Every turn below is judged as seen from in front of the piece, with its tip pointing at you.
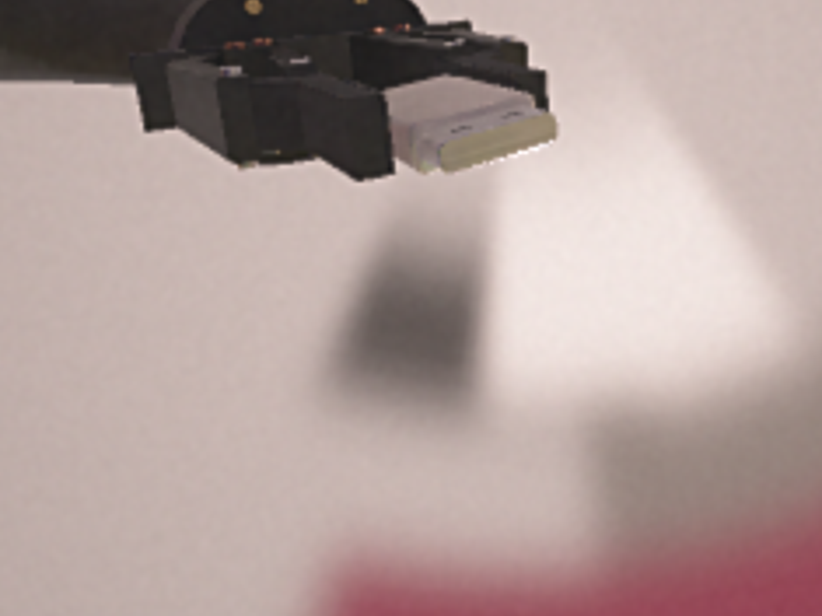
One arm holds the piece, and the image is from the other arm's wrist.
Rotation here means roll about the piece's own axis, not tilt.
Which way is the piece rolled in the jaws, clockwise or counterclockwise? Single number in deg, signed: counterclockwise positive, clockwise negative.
6
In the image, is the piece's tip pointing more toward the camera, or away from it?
toward
